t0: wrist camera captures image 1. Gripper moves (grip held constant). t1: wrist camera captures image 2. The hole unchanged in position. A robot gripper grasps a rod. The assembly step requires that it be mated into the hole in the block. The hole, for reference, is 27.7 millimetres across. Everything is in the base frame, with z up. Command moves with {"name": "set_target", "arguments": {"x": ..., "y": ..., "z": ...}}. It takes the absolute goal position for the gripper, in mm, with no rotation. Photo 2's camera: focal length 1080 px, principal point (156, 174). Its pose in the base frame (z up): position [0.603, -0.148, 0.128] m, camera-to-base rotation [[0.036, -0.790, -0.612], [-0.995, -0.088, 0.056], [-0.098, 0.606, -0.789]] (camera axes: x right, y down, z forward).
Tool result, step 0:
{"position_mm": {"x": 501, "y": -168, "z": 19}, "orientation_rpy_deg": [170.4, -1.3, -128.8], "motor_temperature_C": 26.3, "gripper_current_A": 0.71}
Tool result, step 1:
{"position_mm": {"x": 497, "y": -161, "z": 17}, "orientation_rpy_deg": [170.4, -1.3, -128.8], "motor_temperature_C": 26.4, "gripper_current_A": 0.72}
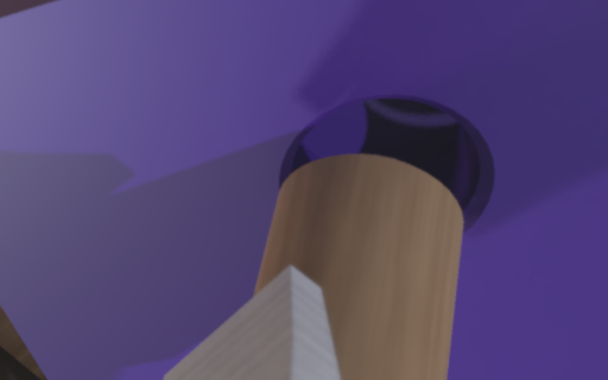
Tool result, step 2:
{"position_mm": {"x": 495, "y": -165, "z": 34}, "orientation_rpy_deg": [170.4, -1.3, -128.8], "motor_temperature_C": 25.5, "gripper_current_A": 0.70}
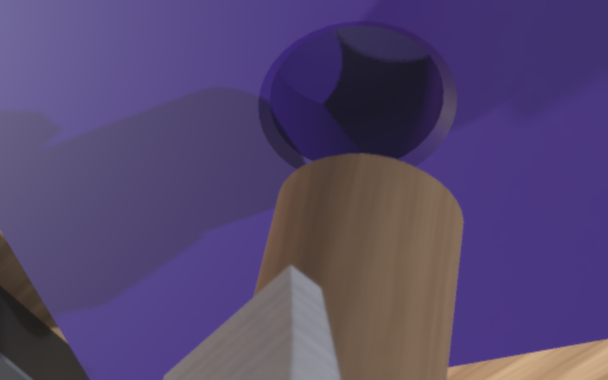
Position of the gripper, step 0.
{"x": 501, "y": -168, "z": 19}
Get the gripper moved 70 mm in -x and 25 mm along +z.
{"name": "set_target", "arguments": {"x": 425, "y": -165, "z": 59}}
